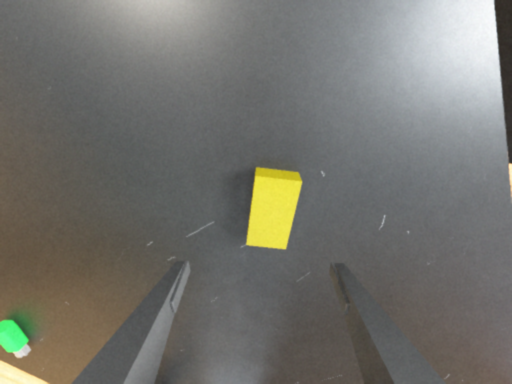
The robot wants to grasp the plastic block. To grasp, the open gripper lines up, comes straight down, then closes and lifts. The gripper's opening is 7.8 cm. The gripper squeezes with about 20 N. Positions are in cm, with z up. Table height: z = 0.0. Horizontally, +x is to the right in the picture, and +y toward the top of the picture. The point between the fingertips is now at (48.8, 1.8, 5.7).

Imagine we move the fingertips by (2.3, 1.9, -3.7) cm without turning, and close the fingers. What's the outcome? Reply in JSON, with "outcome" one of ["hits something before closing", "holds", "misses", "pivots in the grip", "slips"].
{"outcome": "misses"}
